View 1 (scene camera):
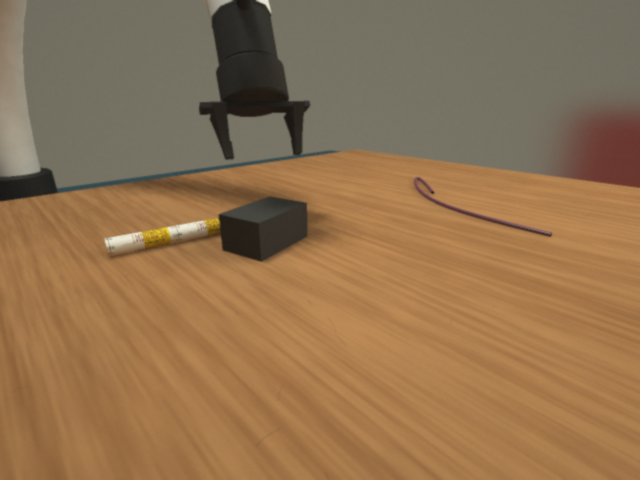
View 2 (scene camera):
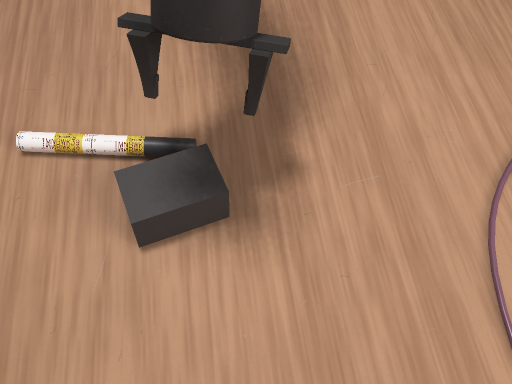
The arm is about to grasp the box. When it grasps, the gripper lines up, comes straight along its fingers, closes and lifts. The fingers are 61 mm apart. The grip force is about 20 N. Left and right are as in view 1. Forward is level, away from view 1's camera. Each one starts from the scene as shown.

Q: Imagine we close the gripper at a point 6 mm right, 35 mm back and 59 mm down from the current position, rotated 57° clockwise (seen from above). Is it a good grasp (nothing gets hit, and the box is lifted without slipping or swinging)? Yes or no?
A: Yes

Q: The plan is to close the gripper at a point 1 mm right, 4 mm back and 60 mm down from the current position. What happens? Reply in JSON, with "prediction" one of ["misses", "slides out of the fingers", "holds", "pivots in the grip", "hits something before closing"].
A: {"prediction": "slides out of the fingers"}

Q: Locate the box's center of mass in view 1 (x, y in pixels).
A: (265, 226)
